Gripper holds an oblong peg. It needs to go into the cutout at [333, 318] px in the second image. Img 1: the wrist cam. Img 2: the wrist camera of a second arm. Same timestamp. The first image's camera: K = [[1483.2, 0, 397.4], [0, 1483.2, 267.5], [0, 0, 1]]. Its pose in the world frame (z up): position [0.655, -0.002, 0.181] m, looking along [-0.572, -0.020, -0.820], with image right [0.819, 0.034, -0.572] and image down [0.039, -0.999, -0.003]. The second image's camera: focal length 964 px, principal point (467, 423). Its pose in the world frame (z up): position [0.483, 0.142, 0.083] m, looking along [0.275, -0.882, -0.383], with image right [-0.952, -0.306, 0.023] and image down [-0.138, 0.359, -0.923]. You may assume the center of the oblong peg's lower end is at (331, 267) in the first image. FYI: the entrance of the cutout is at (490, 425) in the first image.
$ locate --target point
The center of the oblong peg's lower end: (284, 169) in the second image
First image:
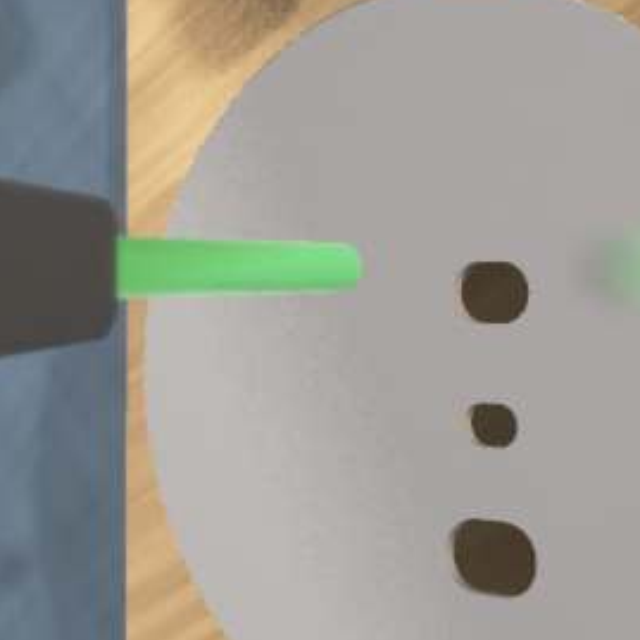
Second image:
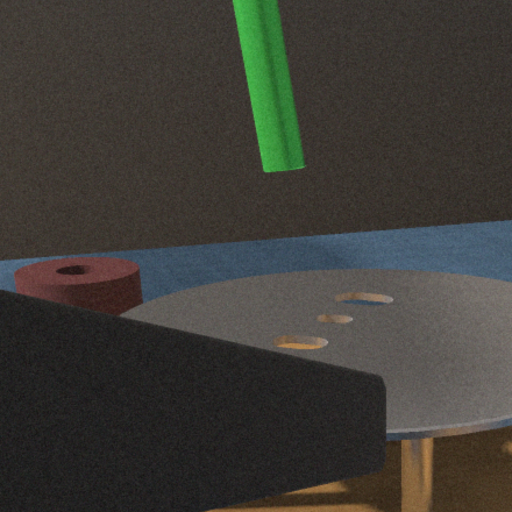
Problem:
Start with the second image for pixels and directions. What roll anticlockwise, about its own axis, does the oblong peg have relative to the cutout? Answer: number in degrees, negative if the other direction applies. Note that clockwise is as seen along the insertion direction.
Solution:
0
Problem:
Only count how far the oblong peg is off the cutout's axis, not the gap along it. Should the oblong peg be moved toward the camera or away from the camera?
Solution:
away from the camera
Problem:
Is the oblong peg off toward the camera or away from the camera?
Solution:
toward the camera
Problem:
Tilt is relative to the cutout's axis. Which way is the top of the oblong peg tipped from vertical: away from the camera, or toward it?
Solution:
away
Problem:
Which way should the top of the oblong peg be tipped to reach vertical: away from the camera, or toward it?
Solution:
toward
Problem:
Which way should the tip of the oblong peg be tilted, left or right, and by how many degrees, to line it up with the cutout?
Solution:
Left, 7 degrees
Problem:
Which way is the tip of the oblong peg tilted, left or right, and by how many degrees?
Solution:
Right, 7 degrees
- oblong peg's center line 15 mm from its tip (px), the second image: (268, 74)
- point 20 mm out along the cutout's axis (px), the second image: (330, 216)
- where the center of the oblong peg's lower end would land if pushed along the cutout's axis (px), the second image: (293, 346)
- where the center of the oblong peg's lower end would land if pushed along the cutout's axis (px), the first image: (489, 268)
